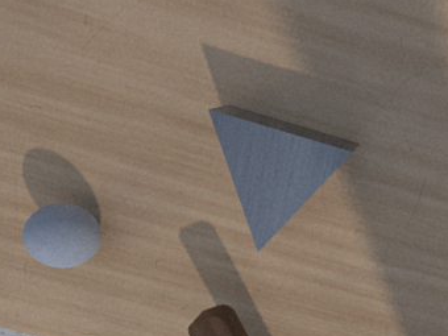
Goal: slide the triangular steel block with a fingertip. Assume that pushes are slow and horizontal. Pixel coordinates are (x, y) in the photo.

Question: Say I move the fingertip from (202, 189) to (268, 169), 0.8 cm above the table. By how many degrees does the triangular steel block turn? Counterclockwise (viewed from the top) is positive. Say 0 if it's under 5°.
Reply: 0
